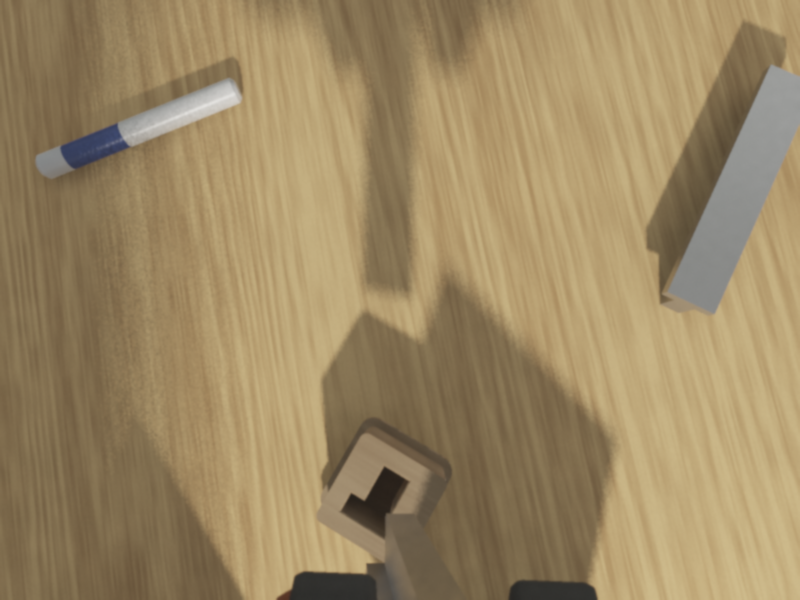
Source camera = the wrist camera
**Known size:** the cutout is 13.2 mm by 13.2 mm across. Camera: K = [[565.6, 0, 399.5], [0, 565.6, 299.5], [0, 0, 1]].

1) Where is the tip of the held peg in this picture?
[399, 547]
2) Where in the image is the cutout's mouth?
[381, 500]
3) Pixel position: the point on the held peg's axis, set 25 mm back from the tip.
[415, 592]
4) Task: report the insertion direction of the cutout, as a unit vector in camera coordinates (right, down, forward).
[0.04, 0.13, 0.99]
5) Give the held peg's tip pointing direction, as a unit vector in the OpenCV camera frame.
[-0.09, 0.18, 0.98]
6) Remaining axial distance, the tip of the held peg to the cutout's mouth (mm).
Hard to tell when looking along the axis: roughly 13 to 27 mm. A side view would settle it.
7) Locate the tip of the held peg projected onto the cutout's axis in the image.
[374, 523]
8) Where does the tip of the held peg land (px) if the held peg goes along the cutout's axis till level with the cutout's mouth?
[402, 520]
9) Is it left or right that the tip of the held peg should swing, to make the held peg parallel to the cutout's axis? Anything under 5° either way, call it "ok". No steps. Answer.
Right
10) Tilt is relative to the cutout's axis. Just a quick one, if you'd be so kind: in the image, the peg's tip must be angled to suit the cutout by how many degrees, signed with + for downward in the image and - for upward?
-3°
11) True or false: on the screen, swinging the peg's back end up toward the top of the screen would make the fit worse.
True
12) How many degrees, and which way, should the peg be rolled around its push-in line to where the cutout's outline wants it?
29° clockwise.
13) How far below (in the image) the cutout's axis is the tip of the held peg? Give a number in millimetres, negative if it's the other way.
4.3
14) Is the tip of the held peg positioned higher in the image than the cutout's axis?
No
